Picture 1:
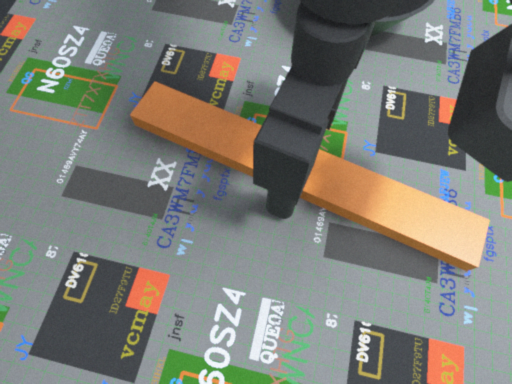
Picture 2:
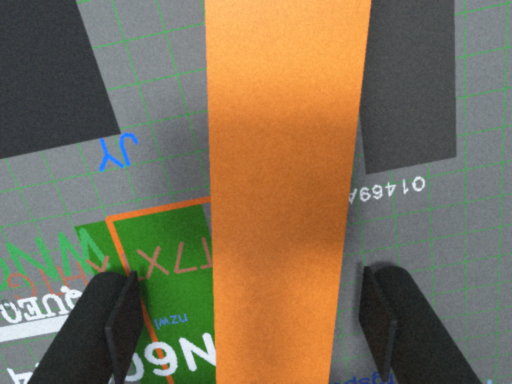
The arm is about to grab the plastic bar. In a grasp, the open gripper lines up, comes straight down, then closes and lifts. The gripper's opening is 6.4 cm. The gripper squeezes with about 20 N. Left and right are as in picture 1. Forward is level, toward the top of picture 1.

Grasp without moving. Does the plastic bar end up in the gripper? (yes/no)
yes
